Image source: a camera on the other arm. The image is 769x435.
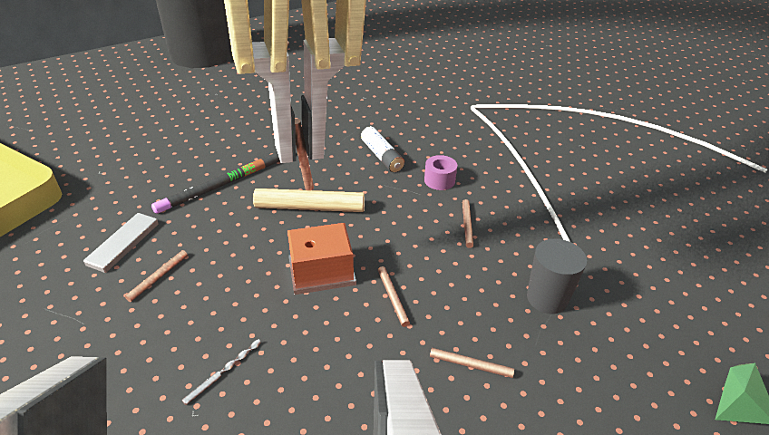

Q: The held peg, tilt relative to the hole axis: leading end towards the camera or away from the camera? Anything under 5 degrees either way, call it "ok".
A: ok
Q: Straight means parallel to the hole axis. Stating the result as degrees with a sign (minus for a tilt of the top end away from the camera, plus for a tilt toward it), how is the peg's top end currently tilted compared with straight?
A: +2°
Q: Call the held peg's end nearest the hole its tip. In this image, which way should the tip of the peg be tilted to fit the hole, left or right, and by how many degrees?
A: Left, 5 degrees
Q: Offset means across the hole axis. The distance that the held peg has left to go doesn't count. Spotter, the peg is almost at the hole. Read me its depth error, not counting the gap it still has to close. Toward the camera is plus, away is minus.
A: -8.9 mm
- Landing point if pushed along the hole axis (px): (313, 233)
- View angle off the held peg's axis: 50 degrees
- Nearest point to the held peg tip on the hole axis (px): (305, 198)
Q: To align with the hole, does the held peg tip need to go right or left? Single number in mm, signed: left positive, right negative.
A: 2.7
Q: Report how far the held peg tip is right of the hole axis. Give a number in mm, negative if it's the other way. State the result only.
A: 2.7
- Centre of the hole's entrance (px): (310, 244)
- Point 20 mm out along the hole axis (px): (307, 219)
